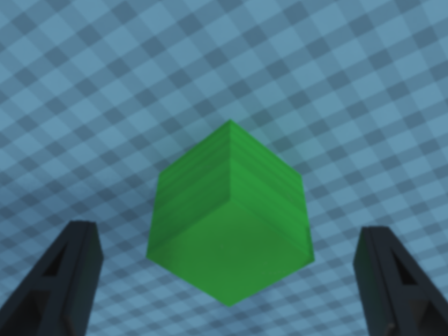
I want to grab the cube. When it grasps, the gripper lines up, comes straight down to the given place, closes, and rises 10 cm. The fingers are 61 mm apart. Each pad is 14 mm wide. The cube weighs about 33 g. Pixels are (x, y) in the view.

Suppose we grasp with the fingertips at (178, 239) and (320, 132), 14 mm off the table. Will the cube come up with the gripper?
Yes.
